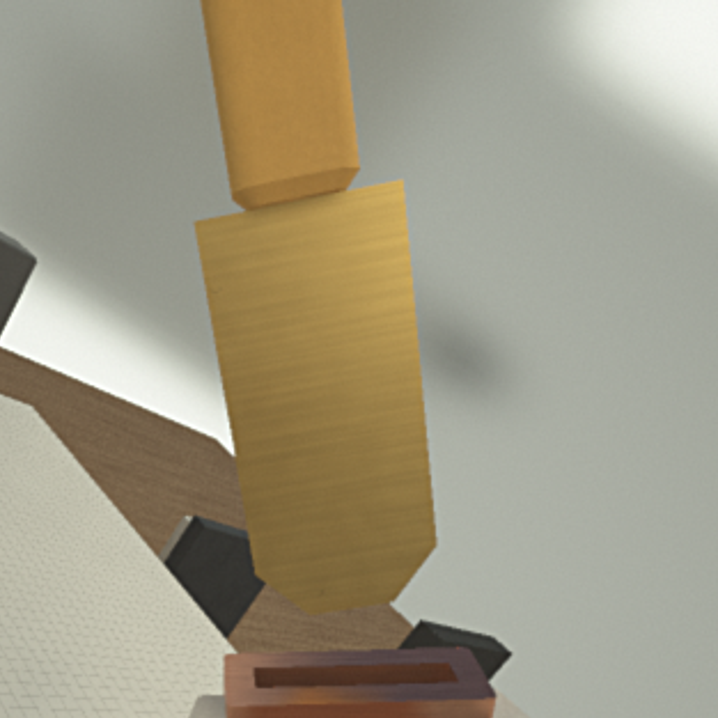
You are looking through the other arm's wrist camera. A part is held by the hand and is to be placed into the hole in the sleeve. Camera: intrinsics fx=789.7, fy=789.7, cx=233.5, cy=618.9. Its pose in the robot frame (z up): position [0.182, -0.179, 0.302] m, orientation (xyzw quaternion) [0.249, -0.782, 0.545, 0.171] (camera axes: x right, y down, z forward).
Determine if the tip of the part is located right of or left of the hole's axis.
Left

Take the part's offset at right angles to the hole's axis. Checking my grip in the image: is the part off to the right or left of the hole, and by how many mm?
Left, 1.3 mm

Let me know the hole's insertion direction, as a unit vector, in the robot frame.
[-0.50, -0.21, -0.84]

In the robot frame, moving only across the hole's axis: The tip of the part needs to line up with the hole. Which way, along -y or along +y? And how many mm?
+y, 6.2 mm

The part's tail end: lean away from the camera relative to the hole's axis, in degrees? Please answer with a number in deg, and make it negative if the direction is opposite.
7

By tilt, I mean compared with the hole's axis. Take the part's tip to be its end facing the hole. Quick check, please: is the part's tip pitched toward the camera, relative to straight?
Yes

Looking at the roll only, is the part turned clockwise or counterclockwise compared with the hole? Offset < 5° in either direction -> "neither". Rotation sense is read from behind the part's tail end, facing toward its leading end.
neither

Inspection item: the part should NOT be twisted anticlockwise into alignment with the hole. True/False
False

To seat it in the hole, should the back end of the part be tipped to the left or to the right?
right

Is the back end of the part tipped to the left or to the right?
left

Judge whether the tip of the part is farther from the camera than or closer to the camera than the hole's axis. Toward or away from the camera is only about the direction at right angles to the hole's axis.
Farther

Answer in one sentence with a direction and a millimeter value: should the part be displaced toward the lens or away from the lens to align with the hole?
It should be displaced 6.4 mm toward the lens.

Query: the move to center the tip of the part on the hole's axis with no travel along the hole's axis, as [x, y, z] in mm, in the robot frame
[-2.0, 6.2, -0.3]

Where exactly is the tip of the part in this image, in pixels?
(351, 607)

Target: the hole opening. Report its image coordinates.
(354, 675)

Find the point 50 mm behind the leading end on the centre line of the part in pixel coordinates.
(304, 259)

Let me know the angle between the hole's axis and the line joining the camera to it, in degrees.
57°

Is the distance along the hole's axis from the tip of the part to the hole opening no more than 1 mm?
No

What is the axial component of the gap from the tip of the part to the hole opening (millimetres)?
8.2 mm

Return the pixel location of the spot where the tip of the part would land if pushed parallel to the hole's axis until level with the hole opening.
(347, 652)
